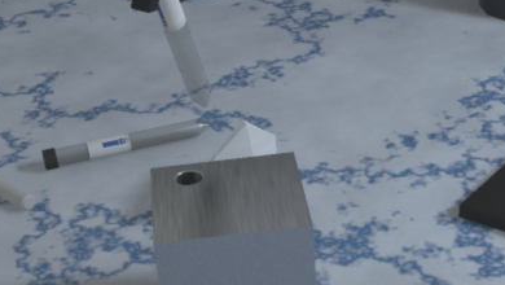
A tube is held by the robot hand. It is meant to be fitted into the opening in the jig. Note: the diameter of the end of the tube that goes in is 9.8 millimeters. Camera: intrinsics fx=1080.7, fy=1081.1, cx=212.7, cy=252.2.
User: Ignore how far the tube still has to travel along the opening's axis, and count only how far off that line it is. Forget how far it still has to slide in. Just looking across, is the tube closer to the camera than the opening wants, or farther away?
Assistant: farther away
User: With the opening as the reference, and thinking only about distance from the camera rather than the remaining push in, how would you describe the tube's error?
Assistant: Further from the camera than the target
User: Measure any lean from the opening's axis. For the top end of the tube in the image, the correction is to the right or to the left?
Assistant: right
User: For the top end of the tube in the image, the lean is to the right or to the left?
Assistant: left
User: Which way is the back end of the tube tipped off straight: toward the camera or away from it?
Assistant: The back end is tipped toward the camera.
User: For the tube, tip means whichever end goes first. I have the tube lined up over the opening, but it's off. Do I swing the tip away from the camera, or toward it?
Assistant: Toward the camera.
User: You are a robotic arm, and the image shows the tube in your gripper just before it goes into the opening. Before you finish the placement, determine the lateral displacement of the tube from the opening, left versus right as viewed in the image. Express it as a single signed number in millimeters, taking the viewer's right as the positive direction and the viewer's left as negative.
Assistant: +10.5 mm
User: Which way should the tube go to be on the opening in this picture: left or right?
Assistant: left
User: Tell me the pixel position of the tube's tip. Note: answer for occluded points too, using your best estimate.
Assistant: (205, 105)
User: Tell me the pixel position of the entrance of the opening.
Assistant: (189, 177)
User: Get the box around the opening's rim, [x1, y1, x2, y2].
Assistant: [175, 170, 202, 184]
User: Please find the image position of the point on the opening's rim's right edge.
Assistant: (202, 175)
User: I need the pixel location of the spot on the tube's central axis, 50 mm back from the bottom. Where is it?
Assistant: (172, 19)
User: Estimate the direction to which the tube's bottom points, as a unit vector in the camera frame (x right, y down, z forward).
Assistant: [0.25, 0.58, 0.78]
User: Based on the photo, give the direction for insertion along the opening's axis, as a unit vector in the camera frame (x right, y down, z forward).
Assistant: [0.09, 0.82, 0.57]
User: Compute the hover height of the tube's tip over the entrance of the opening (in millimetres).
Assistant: 18.4 mm
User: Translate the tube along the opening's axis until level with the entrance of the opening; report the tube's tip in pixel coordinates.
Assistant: (209, 143)
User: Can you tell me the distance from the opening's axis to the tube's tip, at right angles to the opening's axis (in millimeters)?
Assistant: 29.5 mm
